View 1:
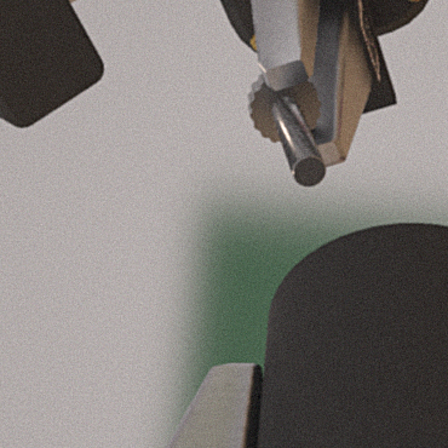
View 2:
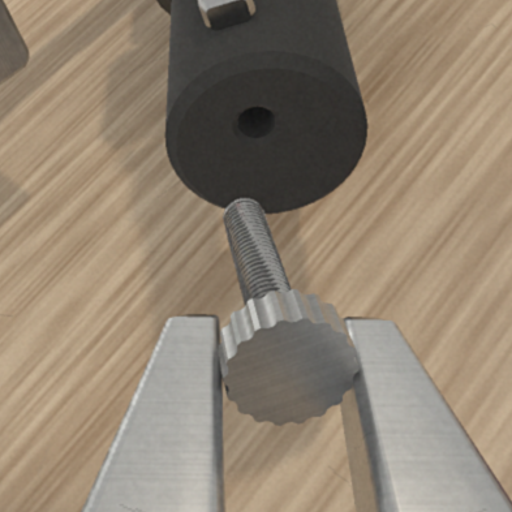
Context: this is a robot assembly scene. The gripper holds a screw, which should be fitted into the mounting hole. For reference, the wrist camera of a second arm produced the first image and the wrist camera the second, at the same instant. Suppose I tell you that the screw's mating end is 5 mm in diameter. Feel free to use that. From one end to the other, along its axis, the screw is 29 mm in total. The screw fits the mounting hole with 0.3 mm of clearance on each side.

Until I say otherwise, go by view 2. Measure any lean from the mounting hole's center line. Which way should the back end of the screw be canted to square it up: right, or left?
It should be canted left.
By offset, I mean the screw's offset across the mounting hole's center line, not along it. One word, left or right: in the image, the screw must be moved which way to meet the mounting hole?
right
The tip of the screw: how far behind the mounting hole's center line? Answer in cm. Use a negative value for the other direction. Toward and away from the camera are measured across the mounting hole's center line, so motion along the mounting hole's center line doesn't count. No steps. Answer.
-0.66
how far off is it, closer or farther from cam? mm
closer, 6.6 mm
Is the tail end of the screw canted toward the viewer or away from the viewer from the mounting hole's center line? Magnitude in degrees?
12 degrees toward
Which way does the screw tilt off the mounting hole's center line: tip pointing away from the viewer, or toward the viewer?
away
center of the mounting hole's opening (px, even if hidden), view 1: x=365, y=314
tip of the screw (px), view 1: x=309, y=172
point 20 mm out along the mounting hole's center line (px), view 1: x=360, y=209
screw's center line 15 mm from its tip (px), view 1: x=293, y=131
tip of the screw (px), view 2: x=243, y=215
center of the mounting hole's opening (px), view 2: x=256, y=125
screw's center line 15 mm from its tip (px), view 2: x=264, y=287
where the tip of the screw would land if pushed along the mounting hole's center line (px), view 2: x=235, y=89
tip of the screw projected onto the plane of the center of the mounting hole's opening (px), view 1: x=304, y=306
